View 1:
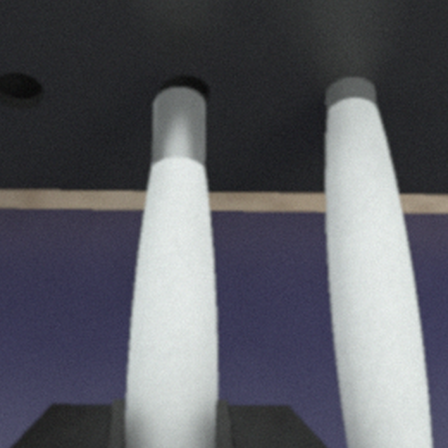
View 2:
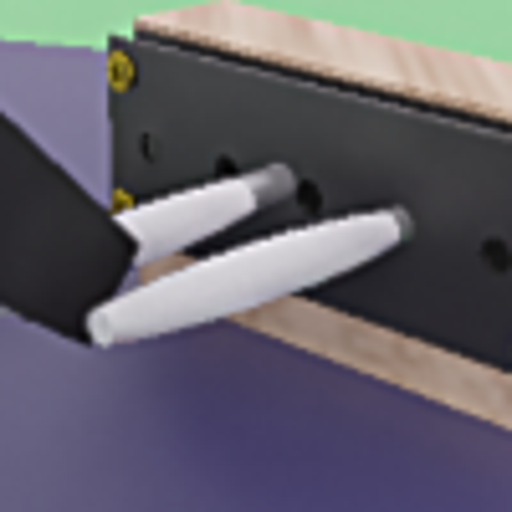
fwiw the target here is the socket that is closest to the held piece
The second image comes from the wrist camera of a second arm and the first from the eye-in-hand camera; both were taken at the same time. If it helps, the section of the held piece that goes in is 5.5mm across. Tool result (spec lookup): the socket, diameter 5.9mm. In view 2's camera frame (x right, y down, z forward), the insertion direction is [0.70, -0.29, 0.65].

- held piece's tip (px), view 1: (179, 103)
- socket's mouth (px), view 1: (184, 93)
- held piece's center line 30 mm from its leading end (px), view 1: (173, 347)
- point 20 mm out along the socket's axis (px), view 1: (184, 231)
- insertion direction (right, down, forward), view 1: [-0.01, -0.82, 0.58]
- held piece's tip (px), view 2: (282, 180)
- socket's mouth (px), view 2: (308, 197)
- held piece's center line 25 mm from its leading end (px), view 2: (164, 227)
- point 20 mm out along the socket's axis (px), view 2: (219, 225)
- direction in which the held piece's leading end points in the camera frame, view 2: [0.71, -0.36, 0.60]
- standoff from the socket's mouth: 0.005 m
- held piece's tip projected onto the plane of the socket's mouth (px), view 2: (306, 173)
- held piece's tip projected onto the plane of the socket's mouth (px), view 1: (180, 68)
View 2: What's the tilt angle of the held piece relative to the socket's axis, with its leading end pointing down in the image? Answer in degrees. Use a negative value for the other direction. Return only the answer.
-4
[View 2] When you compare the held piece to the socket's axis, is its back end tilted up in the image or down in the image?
down
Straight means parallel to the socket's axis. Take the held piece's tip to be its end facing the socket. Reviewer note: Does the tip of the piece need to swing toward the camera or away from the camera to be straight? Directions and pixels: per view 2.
The tip needs to swing 3° away from the camera.
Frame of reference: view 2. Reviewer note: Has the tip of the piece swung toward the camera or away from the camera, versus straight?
The tip has swung 3° toward the camera.
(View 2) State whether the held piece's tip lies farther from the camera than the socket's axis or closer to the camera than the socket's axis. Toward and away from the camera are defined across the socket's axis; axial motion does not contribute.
closer
